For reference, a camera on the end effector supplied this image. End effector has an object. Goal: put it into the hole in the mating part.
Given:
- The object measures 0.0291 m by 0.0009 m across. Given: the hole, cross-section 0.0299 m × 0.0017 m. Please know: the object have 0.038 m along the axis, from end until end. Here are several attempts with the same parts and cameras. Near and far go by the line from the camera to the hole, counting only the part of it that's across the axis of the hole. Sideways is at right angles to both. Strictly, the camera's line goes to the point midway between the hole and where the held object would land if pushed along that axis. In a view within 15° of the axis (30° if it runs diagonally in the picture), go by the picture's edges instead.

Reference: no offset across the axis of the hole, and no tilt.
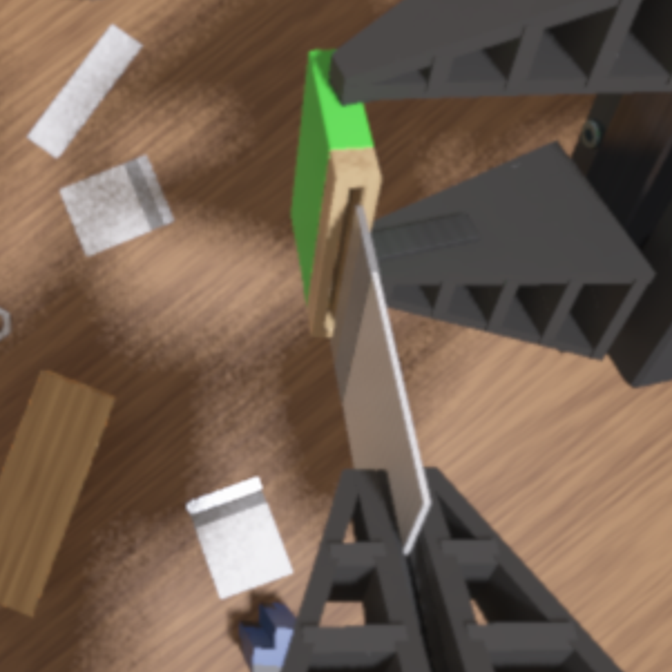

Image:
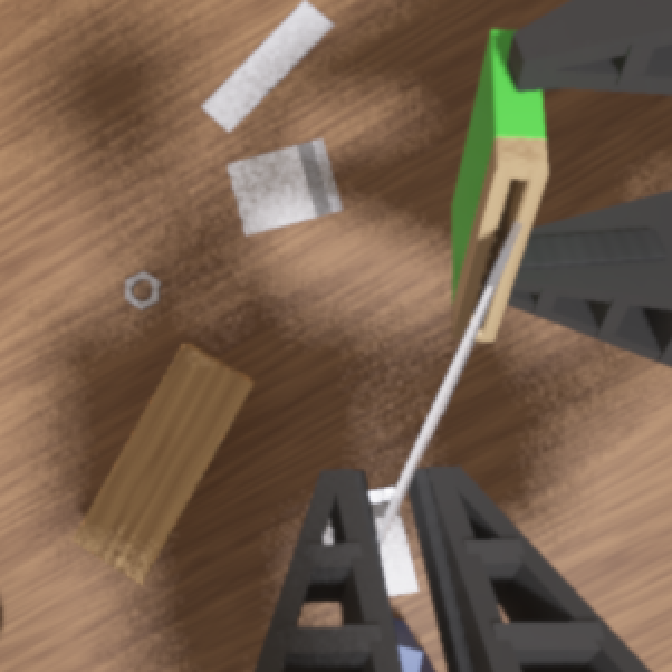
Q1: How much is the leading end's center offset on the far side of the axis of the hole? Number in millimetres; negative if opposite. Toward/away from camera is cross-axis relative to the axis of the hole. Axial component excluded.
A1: 5
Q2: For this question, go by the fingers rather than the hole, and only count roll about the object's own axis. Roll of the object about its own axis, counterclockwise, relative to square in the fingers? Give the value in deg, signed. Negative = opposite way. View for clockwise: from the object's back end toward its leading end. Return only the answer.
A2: 1
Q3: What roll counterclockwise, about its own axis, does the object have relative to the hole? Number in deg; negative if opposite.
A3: -3
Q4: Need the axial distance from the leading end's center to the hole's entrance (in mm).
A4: 1

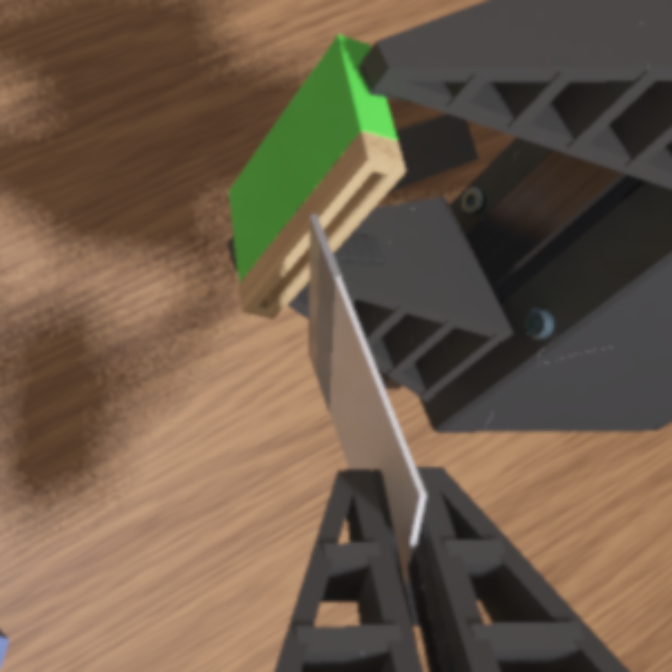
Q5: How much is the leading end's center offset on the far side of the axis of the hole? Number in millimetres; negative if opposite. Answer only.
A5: 2
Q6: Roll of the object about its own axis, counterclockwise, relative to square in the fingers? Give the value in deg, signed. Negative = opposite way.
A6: 4
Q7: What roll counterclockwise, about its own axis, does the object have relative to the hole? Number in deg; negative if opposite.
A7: 29
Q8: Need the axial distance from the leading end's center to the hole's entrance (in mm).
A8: 5

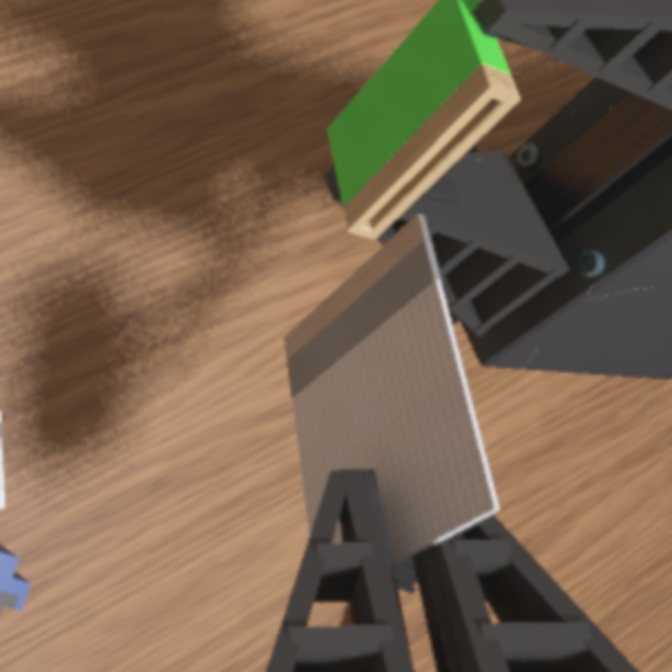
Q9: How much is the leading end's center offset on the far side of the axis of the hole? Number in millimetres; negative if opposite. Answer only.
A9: -11
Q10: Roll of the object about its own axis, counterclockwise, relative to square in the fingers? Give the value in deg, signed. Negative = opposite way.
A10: -29
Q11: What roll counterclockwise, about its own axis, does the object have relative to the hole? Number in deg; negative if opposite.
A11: -1
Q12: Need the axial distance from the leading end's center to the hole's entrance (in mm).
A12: 25

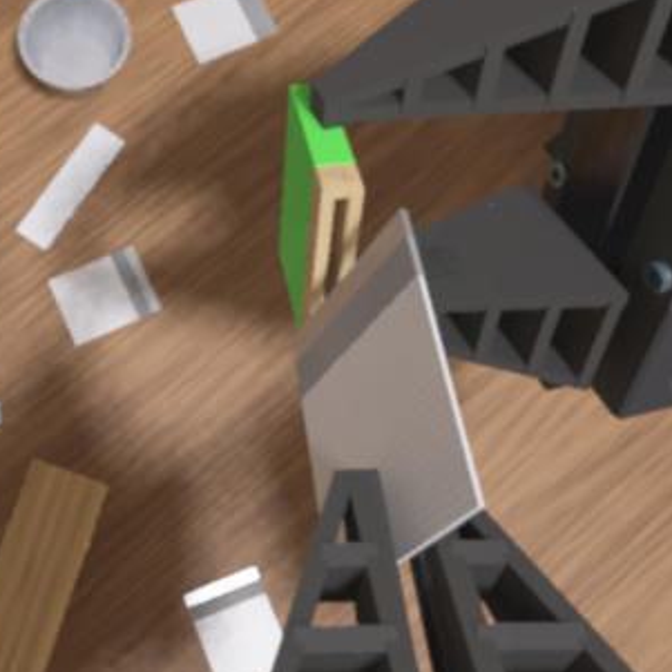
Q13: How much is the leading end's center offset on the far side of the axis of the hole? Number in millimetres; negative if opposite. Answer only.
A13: -5
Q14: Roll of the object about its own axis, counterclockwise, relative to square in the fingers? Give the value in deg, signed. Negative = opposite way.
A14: -22
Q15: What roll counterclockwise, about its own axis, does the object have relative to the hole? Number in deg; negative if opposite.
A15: -22
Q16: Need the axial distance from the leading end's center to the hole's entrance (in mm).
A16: 5

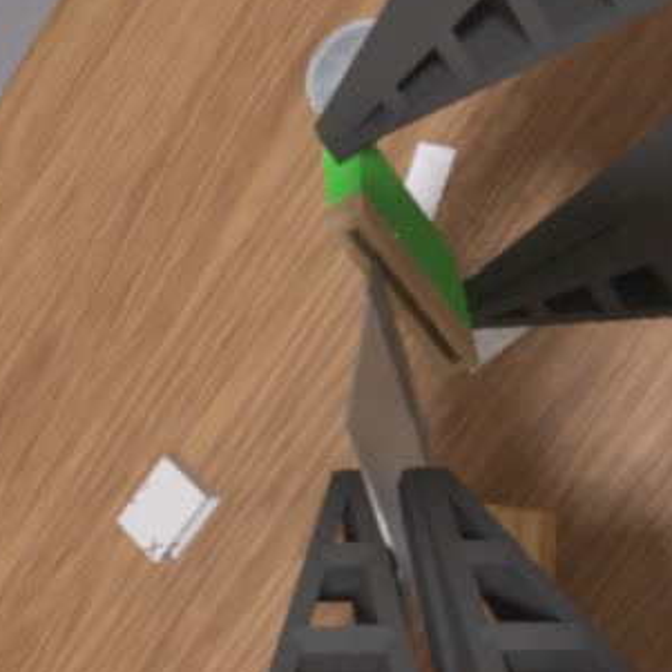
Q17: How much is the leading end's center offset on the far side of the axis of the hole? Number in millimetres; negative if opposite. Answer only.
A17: 5
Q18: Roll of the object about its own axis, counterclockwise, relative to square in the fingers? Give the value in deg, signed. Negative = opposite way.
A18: 18
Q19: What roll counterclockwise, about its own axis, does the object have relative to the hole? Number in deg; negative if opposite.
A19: -13
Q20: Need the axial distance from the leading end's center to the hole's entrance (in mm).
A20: 5
